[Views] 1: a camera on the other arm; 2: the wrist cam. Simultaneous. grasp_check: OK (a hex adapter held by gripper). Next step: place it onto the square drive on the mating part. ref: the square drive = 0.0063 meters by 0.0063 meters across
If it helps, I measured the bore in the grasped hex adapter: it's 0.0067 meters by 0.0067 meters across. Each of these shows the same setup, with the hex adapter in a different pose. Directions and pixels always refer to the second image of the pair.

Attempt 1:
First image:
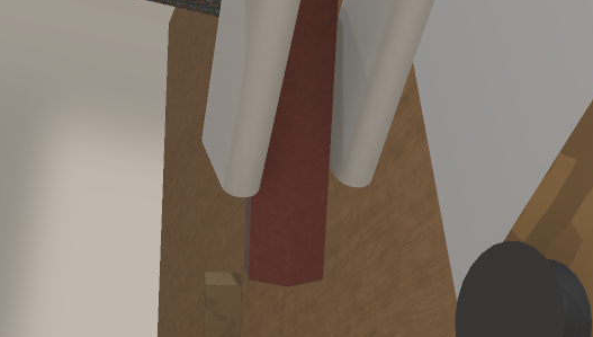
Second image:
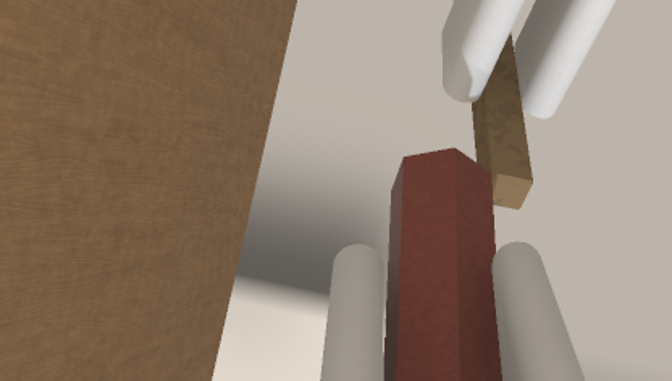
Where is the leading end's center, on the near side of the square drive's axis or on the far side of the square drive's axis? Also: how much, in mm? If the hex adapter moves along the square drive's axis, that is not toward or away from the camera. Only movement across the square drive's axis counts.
4.7 mm to the near side

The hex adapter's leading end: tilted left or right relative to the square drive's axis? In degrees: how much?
2° right

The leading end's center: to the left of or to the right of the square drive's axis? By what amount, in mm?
9.3 mm left

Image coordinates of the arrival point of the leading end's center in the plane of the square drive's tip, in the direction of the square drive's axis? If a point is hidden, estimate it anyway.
(440, 173)

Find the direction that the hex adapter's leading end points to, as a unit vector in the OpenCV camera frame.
[0.01, -0.64, 0.77]

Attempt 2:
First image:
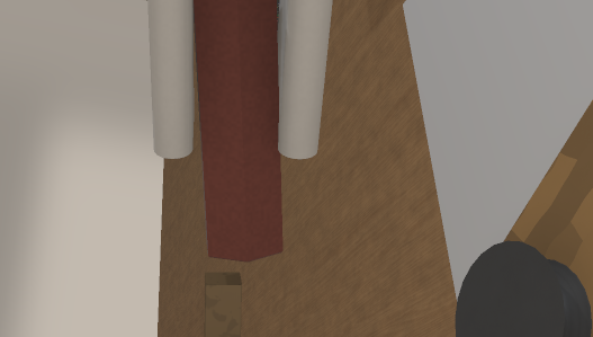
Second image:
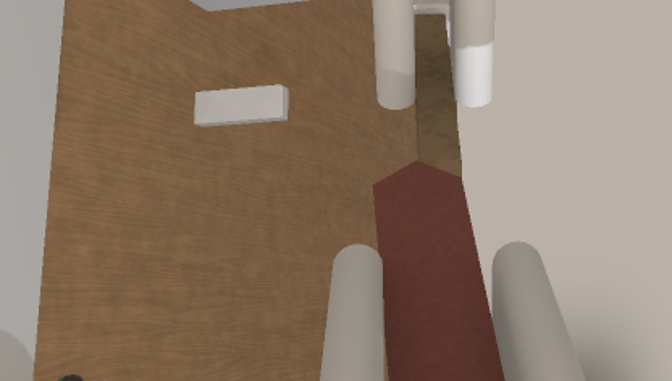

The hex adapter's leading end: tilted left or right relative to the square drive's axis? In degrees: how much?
4° left

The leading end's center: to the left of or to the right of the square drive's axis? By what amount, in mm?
3.5 mm left

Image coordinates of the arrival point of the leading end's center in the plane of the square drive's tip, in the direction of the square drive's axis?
(416, 176)

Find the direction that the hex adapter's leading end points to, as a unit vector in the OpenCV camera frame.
[-0.10, -0.46, 0.88]

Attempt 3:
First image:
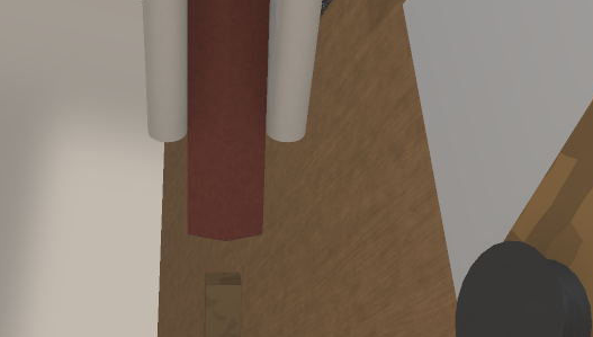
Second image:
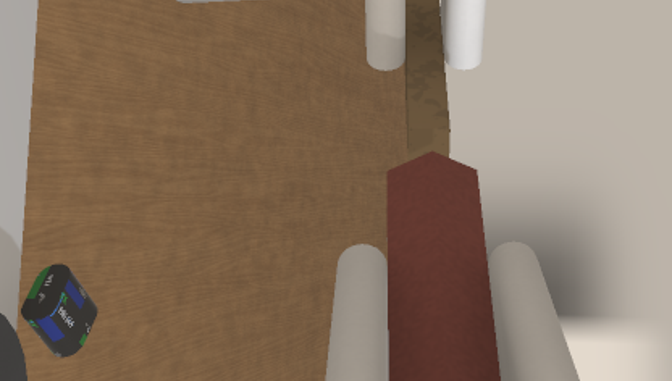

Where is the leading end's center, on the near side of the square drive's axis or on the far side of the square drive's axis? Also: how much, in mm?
0.0 mm

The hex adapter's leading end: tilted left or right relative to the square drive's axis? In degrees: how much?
0°

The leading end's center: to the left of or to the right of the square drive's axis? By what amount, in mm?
0.0 mm

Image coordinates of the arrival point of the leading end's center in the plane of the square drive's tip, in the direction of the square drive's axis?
(428, 144)

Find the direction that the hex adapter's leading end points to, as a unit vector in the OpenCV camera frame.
[-0.04, -0.57, 0.82]

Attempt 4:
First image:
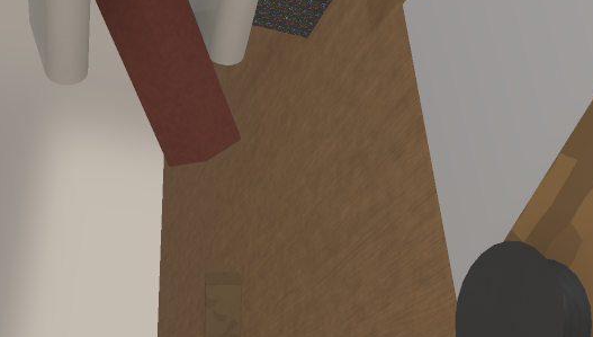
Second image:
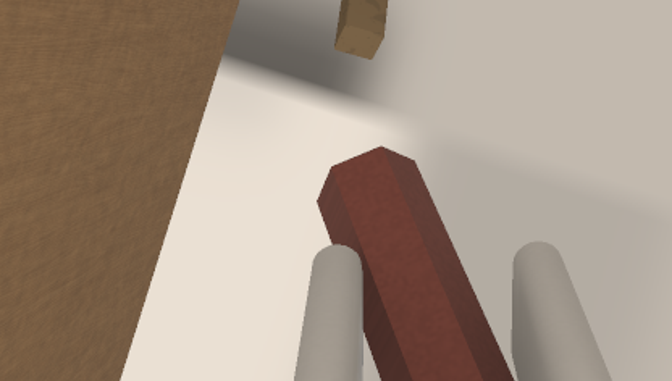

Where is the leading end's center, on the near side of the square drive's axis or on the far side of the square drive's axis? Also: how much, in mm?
1.4 mm to the far side

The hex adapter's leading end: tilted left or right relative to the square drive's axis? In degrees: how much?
24° left

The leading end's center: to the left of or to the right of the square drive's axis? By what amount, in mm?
3.3 mm right

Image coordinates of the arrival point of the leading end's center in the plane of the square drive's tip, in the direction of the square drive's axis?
(379, 50)

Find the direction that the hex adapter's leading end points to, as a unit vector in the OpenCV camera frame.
[-0.35, -0.68, 0.65]

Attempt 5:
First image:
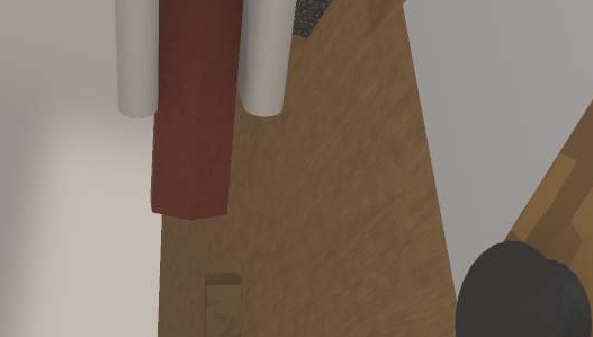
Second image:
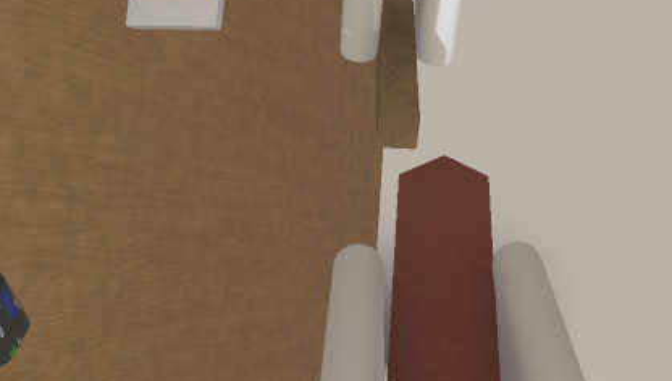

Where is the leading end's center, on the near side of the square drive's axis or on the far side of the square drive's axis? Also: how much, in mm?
1.3 mm to the far side

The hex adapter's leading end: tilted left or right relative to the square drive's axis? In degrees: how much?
3° right

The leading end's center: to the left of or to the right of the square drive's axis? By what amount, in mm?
6.2 mm right

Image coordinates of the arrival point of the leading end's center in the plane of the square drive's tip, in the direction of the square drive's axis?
(438, 136)

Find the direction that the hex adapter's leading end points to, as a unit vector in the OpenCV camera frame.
[0.02, -0.52, 0.85]
